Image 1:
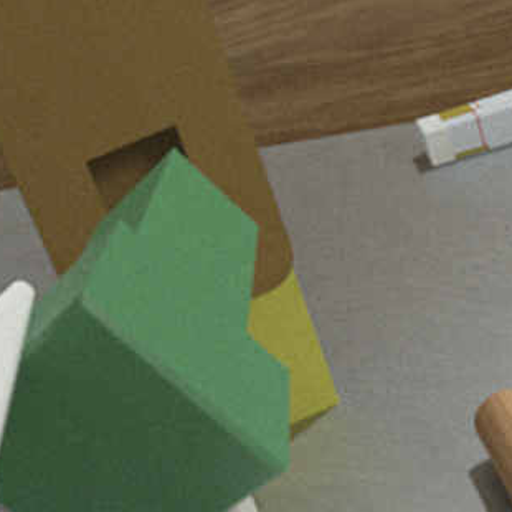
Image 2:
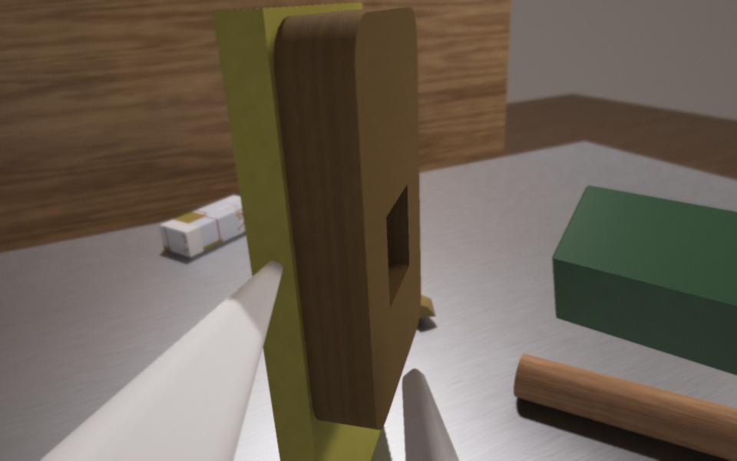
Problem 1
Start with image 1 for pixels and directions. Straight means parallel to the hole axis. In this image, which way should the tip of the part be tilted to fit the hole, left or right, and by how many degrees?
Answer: Left, 18 degrees

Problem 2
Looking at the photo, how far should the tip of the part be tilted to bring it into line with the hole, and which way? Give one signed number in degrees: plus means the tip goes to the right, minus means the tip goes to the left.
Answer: -18°

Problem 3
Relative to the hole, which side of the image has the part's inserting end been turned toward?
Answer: Right

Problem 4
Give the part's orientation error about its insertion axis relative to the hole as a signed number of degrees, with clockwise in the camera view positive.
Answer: -27°

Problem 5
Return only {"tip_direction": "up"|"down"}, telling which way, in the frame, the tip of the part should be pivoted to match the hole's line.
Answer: {"tip_direction": "down"}

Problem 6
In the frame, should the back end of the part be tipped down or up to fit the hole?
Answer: up

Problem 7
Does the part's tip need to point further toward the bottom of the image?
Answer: Yes

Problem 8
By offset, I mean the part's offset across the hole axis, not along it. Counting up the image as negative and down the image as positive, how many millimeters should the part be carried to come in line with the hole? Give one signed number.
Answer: +0.7 mm

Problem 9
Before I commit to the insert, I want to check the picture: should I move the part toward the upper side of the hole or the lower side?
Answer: Move it toward the lower side in the picture.

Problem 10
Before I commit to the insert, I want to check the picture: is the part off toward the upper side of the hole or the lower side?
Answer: It's off toward the upper side in the picture.
